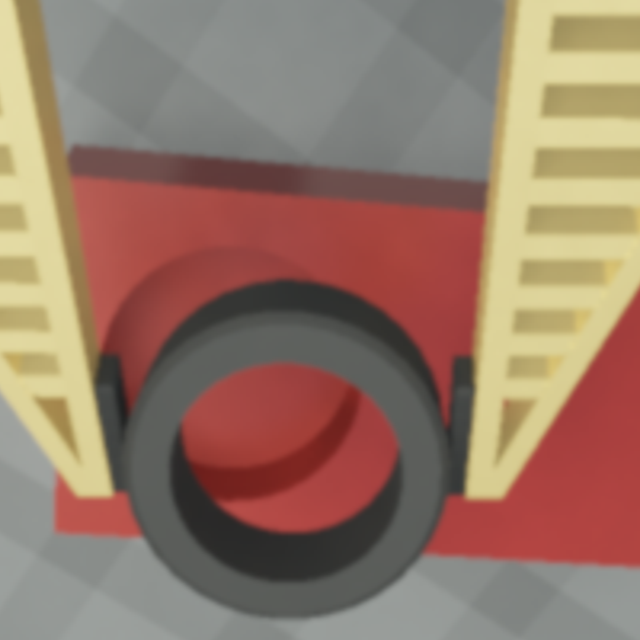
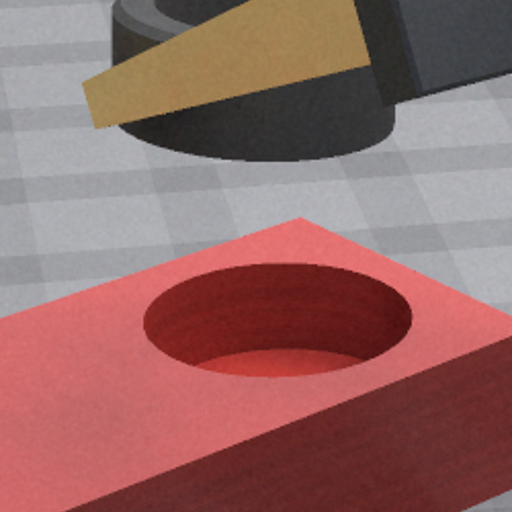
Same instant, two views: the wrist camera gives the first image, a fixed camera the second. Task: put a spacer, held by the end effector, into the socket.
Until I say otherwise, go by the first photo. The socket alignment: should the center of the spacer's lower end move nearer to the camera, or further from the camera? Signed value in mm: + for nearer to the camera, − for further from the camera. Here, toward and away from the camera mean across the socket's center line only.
-3.3

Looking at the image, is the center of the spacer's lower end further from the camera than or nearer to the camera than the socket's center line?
Nearer

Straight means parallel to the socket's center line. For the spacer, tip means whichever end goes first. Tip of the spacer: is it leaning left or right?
Right.

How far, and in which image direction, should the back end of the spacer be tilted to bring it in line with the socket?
5.0° to the right

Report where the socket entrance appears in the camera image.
[232, 379]

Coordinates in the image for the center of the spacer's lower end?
[291, 431]

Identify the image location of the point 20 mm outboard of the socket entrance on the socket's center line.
[234, 429]

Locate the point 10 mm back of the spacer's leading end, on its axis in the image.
[287, 462]

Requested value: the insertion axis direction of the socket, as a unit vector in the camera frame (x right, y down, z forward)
[-0.08, -0.48, 0.87]

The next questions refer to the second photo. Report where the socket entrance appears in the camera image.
[278, 317]

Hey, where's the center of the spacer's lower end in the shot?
[253, 116]

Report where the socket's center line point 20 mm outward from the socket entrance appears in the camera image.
[273, 180]

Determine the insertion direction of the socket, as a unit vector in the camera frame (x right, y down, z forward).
[-0.03, 0.87, 0.49]

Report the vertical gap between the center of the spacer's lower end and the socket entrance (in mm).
31.8 mm

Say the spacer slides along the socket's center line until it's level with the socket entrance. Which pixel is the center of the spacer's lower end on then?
[262, 341]

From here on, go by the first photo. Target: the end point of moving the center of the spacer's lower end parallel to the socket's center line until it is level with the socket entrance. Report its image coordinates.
[280, 351]

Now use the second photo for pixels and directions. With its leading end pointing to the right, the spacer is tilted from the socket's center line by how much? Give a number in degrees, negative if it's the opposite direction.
-3.6

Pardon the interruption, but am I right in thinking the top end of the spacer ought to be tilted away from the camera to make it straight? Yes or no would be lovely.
No

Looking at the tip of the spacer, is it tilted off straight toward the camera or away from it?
Toward
